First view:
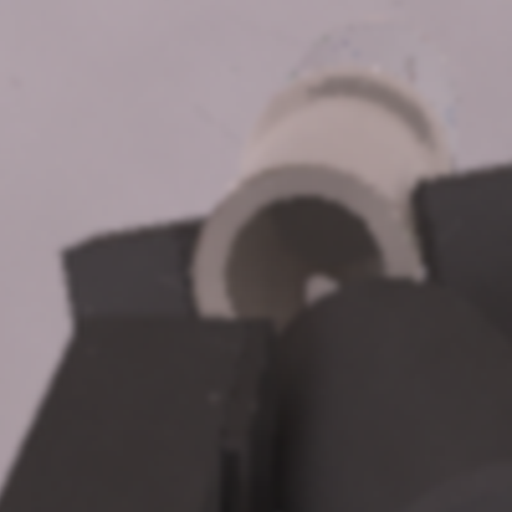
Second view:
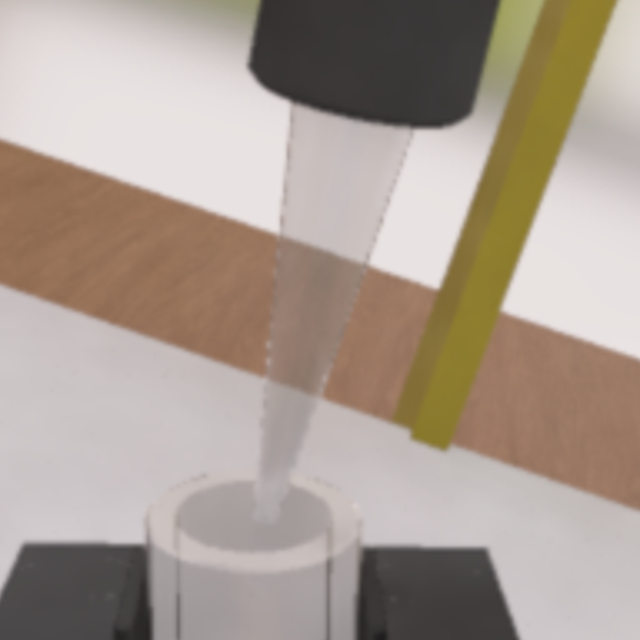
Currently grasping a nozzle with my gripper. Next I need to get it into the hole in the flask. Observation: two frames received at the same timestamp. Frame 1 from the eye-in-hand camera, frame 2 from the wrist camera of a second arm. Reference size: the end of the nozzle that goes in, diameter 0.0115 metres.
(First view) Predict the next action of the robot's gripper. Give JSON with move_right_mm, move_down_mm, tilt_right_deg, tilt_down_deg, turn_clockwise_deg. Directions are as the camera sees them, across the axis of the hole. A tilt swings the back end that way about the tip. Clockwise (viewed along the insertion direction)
{"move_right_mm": -1.3, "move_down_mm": -1.2, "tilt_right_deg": -11, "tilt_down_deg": 0, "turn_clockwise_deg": 0}

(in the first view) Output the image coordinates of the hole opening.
(304, 275)

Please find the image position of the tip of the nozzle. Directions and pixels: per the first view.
(318, 288)

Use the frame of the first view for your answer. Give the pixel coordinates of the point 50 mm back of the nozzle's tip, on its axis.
(399, 431)

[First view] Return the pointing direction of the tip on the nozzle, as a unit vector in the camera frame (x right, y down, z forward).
[-0.16, -0.05, 0.99]

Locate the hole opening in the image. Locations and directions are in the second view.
(253, 514)

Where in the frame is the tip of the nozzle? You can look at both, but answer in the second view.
(264, 518)

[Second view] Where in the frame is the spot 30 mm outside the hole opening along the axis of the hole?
(253, 223)

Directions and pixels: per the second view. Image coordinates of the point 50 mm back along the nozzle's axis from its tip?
(375, 15)

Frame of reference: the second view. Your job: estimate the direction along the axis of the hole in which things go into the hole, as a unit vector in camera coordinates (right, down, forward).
[0.00, 0.95, 0.31]

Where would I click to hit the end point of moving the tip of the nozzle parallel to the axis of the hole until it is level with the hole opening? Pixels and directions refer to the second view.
(264, 521)

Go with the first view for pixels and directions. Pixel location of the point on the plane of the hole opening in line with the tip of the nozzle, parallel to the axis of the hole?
(318, 287)

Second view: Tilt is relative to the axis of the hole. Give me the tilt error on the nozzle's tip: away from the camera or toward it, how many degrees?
Away from the camera, 2°

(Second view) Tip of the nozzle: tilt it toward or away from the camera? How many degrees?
Toward, 2°
